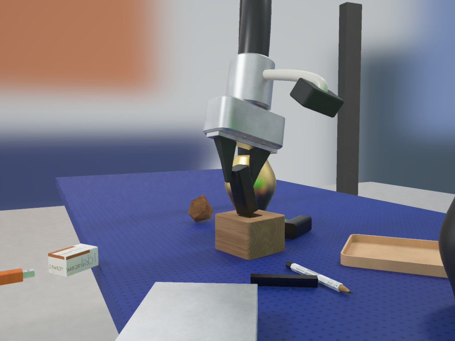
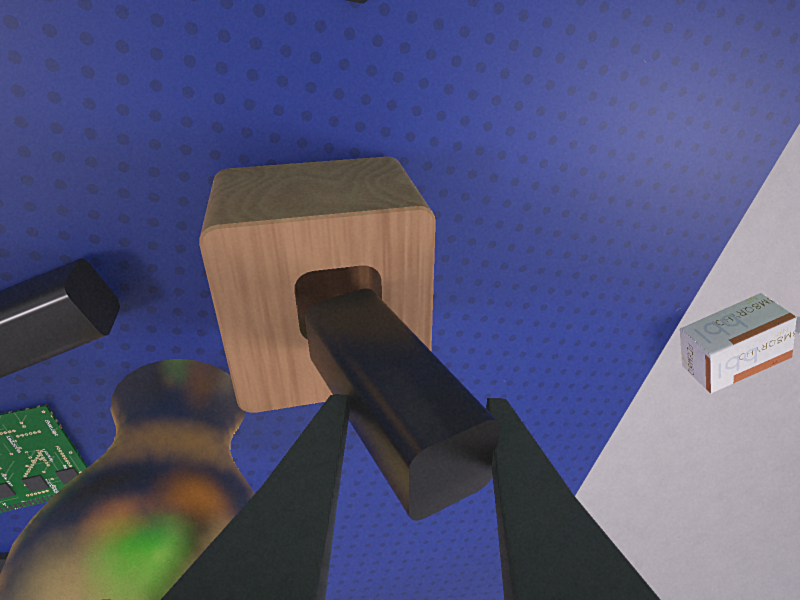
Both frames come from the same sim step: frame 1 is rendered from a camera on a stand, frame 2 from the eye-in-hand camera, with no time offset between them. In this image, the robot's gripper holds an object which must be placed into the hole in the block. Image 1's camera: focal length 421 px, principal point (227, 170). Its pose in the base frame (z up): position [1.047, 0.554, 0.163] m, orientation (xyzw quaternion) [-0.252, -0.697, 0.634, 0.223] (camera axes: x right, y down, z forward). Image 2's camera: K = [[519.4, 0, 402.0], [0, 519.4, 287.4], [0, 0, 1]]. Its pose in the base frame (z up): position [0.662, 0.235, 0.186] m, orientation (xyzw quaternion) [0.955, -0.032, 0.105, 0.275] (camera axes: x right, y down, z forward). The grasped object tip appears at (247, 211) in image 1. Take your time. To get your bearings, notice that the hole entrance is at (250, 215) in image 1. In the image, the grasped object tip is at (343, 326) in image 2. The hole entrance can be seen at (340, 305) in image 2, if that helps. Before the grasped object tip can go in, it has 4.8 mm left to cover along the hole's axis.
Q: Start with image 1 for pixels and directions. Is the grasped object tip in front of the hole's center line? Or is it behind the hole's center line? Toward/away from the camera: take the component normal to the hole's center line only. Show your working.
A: Image 1: tip at (247, 211), hole at (250, 215)
Image 2: tip at (343, 326), hole at (340, 305)
Let g be the gap along the axis, d the offset away from image 1's camera, and s the offset to the right in image 1
s ≈ -3.5 mm
In image 1 it looks 5.4 mm out along the axis: 0.98 g + 0.2 d = 5.4
In image 2 it looks -0.5 mm across the axis (right is positive): -0.75 d - 0.66 s = -0.5
Solving: g = 4.7 mm, d = 3.7 mm
So: behind
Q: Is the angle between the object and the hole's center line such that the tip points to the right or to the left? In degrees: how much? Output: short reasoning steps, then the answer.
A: Tip at (247, 211)
50 mm back along its center line: (239, 176)
If it were straight, that would be at (247, 174)
The difference has a component of 7.7 px to the left
At about 0.76 px/mm, that's 7.7 / 0.76 = 10.1 mm
Its tail end leans asin(10.1 / 50) = 12° that way, so its tip points to the right
So: right, 12°
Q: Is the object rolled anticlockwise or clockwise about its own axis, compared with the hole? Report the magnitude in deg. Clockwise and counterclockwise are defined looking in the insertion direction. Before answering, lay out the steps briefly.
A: Across its tip, its midline runs from (241, 214) to (253, 207)
Matched to the hole, that would run from (241, 214) to (253, 207)
So it's rolled about 0°
So: 0°
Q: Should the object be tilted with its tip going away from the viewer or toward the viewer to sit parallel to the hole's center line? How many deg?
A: toward, 11°
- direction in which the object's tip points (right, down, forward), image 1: [0.22, 0.94, 0.28]
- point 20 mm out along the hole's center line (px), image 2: (348, 343)
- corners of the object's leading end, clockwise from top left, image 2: (303, 305), (375, 284), (378, 345), (311, 367)
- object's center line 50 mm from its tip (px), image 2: (425, 432)
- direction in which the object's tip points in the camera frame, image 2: [-0.48, -0.46, 0.75]
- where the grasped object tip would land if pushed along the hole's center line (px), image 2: (341, 318)
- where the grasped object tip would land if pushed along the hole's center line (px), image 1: (247, 214)
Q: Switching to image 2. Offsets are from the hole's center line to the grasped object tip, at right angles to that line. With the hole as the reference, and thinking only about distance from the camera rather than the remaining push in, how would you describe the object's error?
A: Further from the camera than the target
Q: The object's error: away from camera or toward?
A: Away from the camera.
